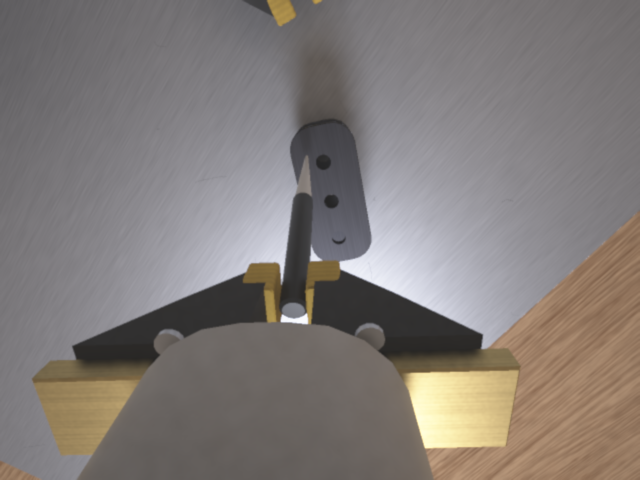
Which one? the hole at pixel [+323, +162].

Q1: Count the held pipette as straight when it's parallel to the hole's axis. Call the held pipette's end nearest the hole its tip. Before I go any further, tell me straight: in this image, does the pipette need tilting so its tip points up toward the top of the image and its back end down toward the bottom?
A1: No
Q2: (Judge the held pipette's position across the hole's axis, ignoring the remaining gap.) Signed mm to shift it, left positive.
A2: -8.4 mm
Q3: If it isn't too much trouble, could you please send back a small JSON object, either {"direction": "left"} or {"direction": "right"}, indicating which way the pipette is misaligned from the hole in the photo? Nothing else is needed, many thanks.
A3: {"direction": "left"}
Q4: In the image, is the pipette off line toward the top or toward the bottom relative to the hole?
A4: Toward the top
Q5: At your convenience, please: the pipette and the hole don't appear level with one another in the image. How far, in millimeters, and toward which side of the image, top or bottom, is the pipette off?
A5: Toward the top, 3.2 mm
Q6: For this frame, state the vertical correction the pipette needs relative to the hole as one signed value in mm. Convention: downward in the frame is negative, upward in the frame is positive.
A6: -3.2 mm
